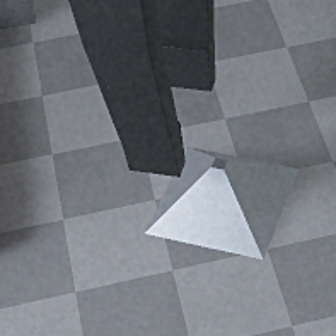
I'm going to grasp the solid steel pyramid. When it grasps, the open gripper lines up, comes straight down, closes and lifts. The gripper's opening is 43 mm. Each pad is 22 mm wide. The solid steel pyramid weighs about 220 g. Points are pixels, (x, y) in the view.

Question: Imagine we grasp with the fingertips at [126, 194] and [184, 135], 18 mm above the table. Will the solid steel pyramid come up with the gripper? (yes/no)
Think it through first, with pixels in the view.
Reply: Way in: clear.
Between the pads: nothing. They close 5 mm short of it.
Answer: no
